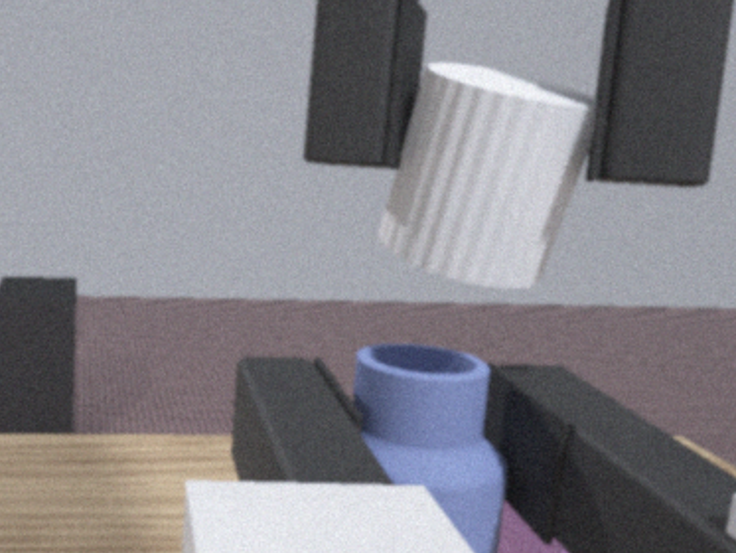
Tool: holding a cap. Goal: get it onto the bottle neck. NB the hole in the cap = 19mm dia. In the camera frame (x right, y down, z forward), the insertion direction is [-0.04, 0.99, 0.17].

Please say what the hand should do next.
Tilt the cap's back end 10.9° left and 10.6° to the far side, pivoting on its leading end. Move the cap 3.4 mm left and 5.2 mm to the near side. Then guide it straight on.
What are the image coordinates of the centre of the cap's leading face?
(458, 253)
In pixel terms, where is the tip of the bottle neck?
(421, 359)
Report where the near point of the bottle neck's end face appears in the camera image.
(419, 376)
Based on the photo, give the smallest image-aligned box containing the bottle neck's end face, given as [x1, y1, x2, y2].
[357, 342, 489, 378]
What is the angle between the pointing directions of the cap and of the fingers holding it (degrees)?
17.5°
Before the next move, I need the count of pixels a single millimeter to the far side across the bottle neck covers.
1.8
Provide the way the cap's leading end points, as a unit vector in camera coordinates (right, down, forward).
[-0.16, 0.91, 0.39]
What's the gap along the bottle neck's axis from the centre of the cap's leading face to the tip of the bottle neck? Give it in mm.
14.5 mm
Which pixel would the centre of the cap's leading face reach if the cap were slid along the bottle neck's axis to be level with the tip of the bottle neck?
(448, 353)
